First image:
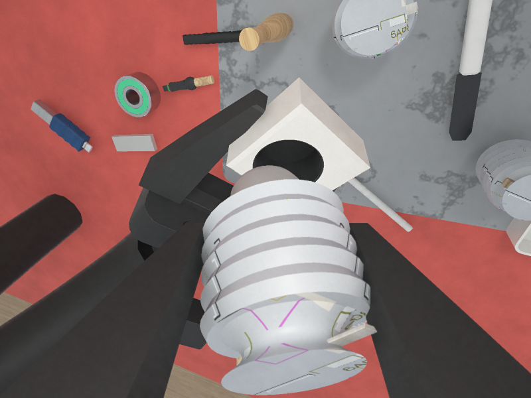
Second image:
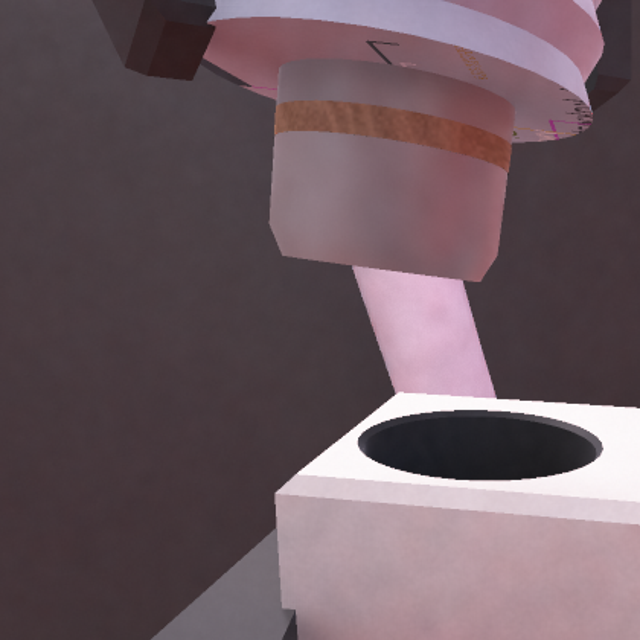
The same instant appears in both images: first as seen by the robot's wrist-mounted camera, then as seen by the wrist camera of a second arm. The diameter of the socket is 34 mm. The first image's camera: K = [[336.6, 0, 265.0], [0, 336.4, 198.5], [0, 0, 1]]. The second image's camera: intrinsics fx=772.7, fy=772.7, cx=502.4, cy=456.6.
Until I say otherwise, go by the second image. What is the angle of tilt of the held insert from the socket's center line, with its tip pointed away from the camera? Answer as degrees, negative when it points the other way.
-4
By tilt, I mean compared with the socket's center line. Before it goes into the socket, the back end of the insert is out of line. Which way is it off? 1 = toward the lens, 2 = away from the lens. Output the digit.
2
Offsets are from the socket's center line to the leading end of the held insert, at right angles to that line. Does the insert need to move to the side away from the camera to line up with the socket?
No
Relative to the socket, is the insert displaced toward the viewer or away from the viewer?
Away from the viewer
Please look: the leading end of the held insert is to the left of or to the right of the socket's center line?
left
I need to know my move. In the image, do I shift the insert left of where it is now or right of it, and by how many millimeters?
Right of it, 14.0 mm
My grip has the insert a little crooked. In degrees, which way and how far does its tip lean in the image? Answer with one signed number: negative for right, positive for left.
6°
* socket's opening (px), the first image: (288, 167)
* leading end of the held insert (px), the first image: (266, 188)
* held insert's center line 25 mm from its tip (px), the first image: (273, 235)
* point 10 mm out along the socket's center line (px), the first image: (288, 181)
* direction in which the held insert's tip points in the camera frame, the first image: [-0.11, -0.74, 0.67]
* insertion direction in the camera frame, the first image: [0.02, -0.75, 0.66]
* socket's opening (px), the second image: (480, 440)
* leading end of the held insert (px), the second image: (383, 269)
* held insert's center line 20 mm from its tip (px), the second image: (397, 116)
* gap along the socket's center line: 23.9 mm
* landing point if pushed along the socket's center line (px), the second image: (385, 433)
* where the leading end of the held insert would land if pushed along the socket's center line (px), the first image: (267, 152)
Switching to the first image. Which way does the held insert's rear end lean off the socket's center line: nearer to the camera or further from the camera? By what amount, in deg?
0 degrees
